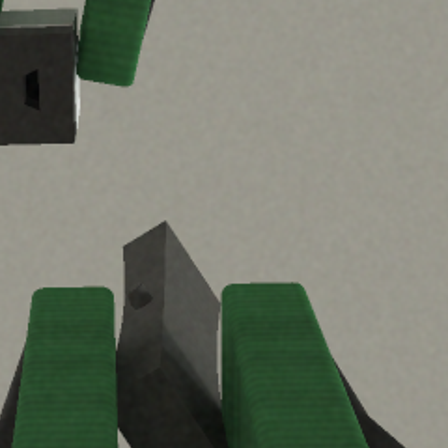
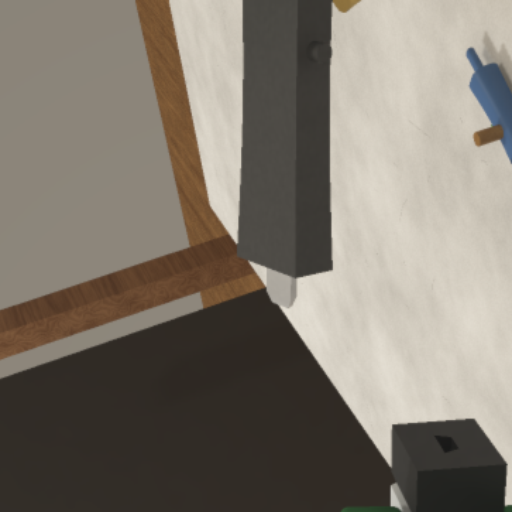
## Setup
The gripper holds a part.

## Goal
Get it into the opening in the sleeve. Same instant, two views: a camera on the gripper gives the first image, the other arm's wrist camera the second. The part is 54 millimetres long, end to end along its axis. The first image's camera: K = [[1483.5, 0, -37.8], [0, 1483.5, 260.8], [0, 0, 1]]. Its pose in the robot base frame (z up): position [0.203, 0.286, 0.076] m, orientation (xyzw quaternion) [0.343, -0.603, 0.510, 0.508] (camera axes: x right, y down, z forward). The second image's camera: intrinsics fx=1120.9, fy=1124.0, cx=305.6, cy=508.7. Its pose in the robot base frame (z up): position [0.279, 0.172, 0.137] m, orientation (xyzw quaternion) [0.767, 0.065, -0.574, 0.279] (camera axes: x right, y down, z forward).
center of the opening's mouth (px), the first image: [31, 90]
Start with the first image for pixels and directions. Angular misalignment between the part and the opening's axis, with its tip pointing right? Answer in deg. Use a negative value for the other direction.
+2
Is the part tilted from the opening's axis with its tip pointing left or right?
right
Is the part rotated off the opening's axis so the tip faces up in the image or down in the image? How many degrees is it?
down, 2 degrees
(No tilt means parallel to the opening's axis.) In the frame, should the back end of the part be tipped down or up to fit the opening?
down
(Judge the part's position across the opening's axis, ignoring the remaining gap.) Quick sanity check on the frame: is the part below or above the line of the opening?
Below
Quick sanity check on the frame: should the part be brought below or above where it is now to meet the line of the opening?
Above
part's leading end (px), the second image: [283, 304]
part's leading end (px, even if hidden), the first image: [172, 262]
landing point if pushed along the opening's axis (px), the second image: [286, 395]
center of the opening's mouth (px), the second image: [447, 443]
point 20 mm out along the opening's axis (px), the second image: [454, 268]
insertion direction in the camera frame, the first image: [0.10, -0.29, 0.95]
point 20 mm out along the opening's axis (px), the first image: [20, 124]
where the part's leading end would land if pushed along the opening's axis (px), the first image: [169, 234]
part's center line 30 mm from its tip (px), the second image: [286, 37]
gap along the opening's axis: 12 mm
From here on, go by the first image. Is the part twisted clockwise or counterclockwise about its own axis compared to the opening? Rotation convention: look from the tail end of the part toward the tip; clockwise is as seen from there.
counterclockwise
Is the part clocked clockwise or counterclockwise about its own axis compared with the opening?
counterclockwise
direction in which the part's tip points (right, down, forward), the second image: [-0.02, 0.88, 0.47]
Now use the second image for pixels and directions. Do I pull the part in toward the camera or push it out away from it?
Pull it in toward the camera, 15 mm.
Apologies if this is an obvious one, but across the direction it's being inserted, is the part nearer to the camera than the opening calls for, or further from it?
further
